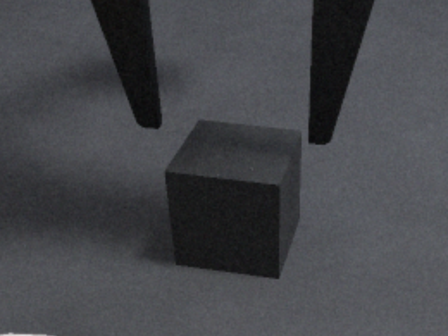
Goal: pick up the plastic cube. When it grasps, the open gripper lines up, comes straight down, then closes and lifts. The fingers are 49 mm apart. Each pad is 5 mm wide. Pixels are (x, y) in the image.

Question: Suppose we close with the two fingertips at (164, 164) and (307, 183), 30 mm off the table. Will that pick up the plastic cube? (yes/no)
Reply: yes
